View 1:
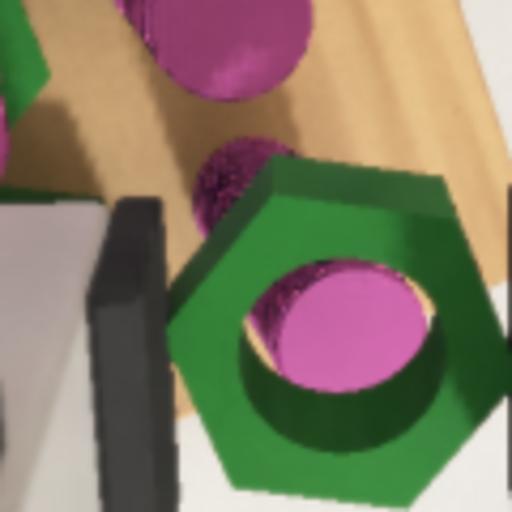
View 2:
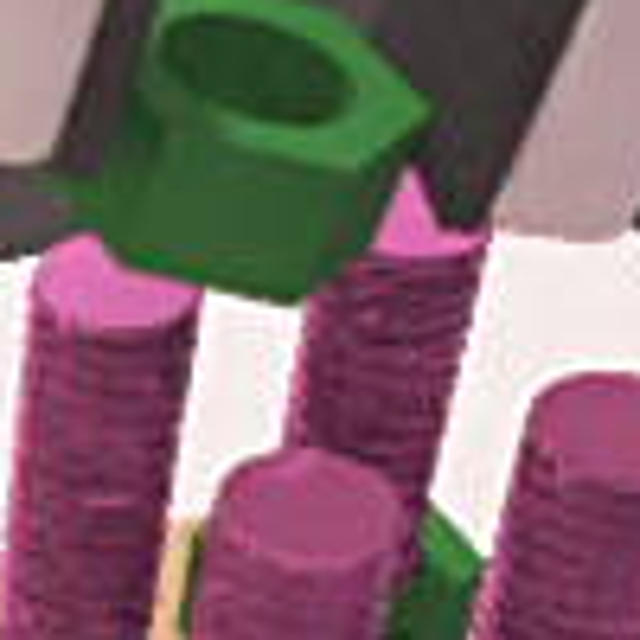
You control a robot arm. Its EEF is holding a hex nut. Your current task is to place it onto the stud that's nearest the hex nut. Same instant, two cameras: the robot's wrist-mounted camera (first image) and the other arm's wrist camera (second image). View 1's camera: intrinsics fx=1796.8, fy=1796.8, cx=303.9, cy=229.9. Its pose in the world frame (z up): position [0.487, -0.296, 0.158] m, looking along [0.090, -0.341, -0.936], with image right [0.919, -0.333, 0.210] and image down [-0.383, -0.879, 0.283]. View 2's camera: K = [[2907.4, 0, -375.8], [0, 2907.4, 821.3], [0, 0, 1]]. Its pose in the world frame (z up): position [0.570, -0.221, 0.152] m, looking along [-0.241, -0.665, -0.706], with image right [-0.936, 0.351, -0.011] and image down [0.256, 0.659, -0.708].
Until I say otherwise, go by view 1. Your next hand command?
Swing the hex nut's back end 11° right, pivoting on its leading end. Move the hex nut 3 mm right and 5 mm down in the image. Then push it straight on.
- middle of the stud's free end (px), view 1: (352, 341)
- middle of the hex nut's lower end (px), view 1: (337, 302)
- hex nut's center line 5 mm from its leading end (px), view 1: (340, 333)
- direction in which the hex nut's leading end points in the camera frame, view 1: [-0.01, -0.29, 0.96]
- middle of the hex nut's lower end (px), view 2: (202, 210)
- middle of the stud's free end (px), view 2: (117, 280)
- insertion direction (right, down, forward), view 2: [0.01, 0.71, 0.71]
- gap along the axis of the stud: 8 mm
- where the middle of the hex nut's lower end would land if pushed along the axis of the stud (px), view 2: (183, 337)
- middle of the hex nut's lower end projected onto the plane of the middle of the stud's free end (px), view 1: (306, 258)
